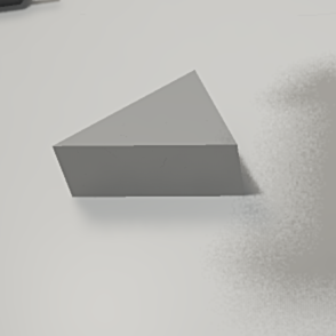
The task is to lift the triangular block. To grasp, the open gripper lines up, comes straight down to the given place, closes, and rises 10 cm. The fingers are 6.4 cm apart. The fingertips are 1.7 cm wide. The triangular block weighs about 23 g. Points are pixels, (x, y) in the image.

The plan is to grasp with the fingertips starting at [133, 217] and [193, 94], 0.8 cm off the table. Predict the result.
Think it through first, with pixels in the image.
Way in: clear.
The fingers overlap it by 1.3 cm from their tips.
Width at the pads: 4.4 cm
Once gripped, the pads press on it head-on.
Weight: about 23 g
Center of mass: [169, 142], 0.6 cm horizontally from the middle of where it's gripped
The pads can hold that.
Answer: It's held firmly, and lifts cleanly.
